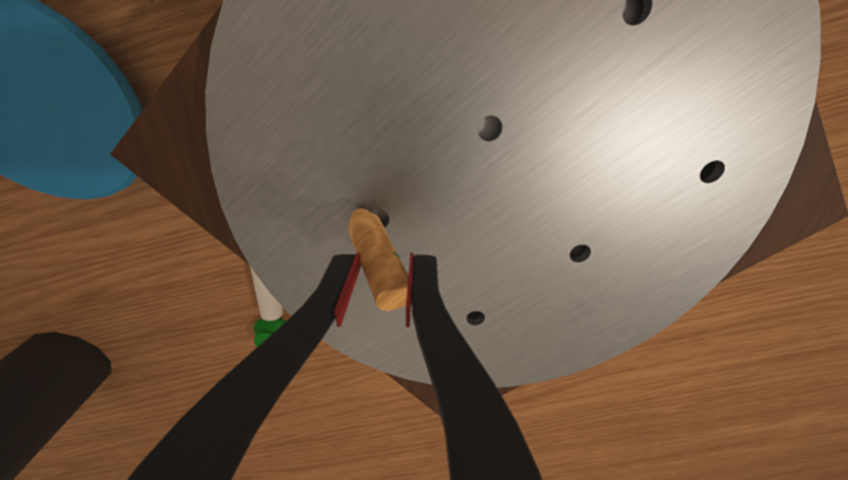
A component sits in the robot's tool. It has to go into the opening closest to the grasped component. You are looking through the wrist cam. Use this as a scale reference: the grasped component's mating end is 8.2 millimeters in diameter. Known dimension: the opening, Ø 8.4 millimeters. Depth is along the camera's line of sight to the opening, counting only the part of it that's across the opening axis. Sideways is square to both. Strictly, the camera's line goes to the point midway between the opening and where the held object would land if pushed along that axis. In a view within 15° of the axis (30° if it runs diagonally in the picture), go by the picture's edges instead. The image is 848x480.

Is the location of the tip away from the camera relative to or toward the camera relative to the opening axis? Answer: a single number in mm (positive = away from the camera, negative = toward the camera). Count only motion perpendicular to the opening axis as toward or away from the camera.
-0.1
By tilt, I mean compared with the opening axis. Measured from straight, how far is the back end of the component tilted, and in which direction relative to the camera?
5°, away from the camera
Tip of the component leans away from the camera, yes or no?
No
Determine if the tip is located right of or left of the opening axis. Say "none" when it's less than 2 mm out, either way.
Left
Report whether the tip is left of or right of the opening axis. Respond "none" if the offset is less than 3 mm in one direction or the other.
Left
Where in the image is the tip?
[359, 215]
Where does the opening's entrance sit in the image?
[378, 219]
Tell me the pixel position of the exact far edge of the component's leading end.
[356, 222]
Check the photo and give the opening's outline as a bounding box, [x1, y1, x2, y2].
[367, 209, 389, 229]
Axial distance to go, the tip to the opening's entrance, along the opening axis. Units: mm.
3.2 mm
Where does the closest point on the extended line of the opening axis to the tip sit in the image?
[377, 222]
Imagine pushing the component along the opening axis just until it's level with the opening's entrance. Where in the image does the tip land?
[361, 212]
